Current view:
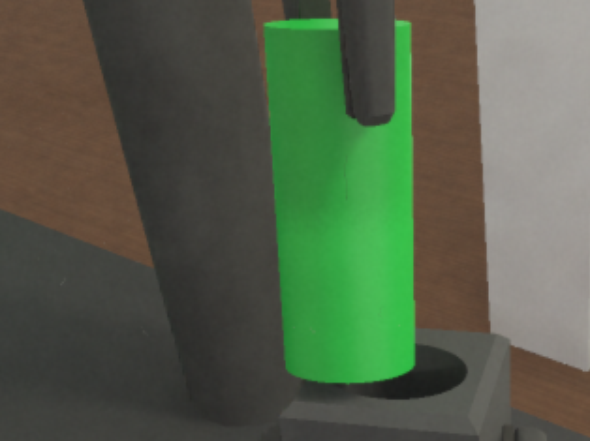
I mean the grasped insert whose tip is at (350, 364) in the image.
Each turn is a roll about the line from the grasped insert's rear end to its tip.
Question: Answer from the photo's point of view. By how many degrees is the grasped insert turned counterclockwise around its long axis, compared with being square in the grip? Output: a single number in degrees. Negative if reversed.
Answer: -23.5

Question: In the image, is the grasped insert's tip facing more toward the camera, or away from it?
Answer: away

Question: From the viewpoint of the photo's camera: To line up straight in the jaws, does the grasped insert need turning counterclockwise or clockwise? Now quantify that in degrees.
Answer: counterclockwise, 23.5 deg

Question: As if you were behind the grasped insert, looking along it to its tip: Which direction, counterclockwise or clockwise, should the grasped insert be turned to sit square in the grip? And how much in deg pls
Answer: counterclockwise, 23.5 deg

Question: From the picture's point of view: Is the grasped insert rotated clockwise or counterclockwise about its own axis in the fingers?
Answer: clockwise
